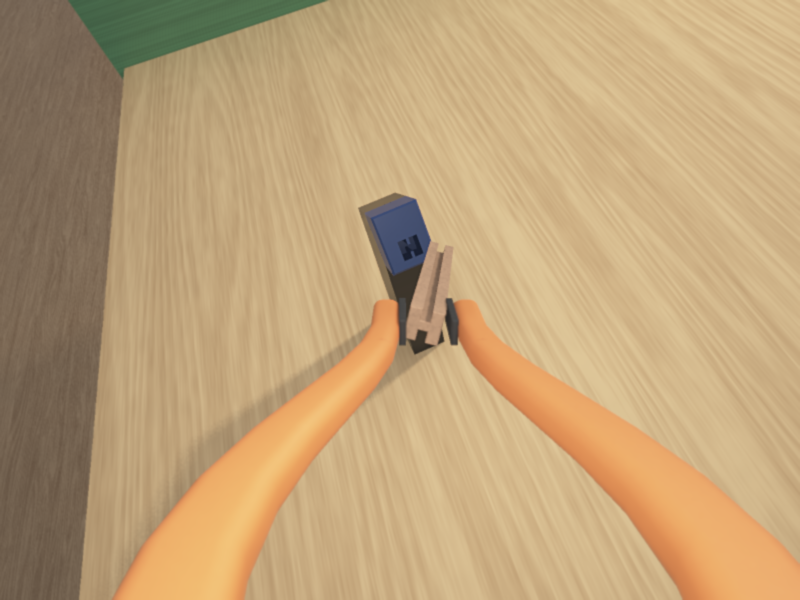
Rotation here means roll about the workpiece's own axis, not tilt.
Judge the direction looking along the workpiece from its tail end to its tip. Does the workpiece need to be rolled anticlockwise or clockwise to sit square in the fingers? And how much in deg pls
12 degrees anticlockwise
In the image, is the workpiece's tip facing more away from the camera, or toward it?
away
